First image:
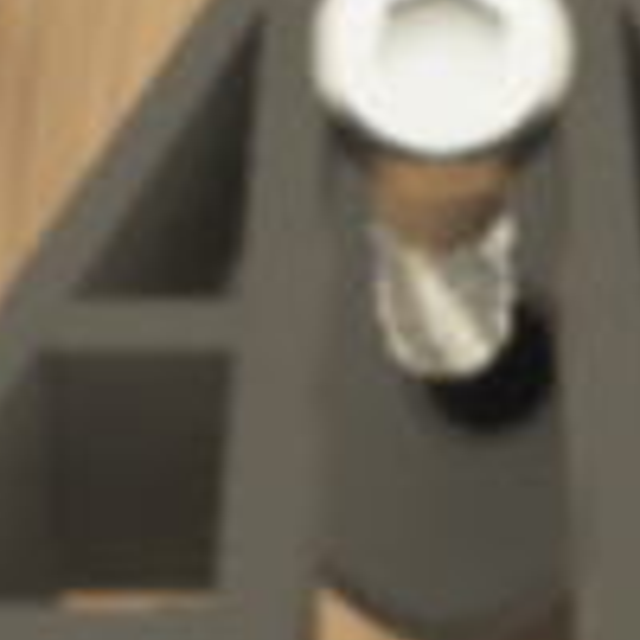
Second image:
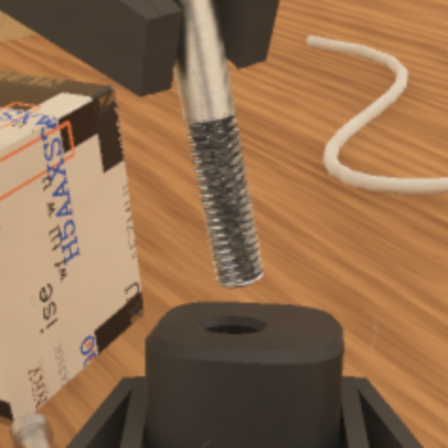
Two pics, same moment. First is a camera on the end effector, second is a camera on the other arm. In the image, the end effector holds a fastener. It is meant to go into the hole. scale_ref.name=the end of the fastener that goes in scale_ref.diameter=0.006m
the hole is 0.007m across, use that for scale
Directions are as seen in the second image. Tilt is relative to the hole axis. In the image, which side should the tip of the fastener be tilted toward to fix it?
Left
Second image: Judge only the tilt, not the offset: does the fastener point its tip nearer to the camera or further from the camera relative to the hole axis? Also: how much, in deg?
Further, 9.4 deg
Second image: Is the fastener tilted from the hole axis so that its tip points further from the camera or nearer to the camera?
Further
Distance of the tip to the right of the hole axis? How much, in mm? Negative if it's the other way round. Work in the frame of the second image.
1
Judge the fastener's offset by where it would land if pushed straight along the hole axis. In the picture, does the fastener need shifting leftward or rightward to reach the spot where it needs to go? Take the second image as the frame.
It needs shifting leftward.
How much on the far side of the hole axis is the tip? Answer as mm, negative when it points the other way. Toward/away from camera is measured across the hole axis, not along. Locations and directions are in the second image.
0
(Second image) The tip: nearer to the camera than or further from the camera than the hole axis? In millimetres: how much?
0 mm
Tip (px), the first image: (444, 315)
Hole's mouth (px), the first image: (484, 359)
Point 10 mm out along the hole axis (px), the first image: (432, 311)
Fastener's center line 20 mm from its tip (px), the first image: (443, 187)
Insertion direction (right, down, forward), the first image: [0.26, 0.36, 0.90]
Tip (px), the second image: (240, 278)
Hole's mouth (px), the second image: (232, 324)
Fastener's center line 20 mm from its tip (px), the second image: (209, 111)
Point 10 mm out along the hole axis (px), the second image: (234, 243)
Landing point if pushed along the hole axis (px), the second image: (239, 325)
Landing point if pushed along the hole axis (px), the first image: (474, 343)
